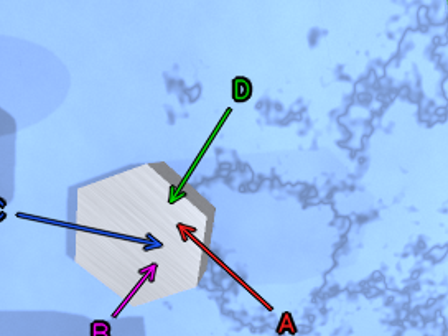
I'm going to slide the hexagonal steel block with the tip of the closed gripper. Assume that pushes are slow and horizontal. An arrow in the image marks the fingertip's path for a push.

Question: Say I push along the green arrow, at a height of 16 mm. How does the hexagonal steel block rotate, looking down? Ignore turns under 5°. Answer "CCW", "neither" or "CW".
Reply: neither
